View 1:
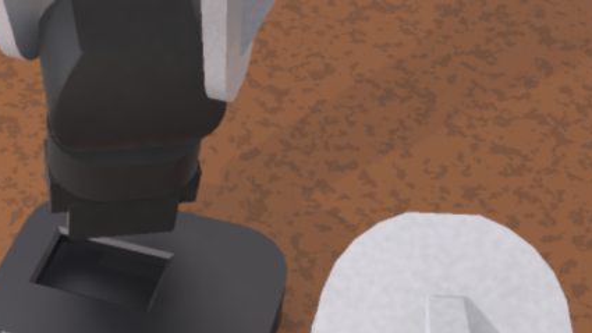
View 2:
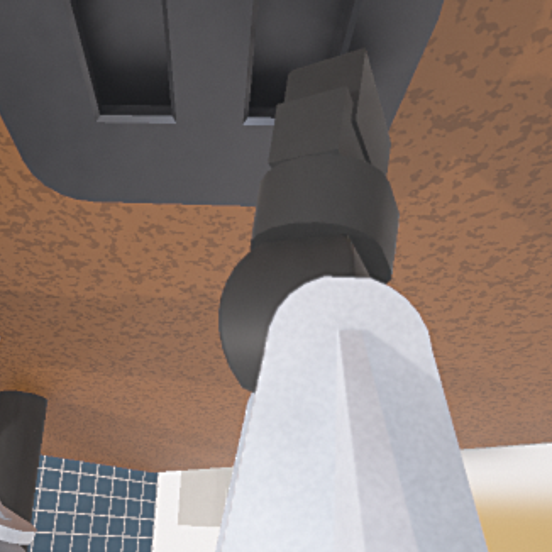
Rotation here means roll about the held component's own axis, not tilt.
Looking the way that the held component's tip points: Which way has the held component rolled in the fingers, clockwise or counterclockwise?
counterclockwise
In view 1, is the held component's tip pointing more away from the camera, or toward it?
away
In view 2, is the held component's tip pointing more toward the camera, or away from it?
away
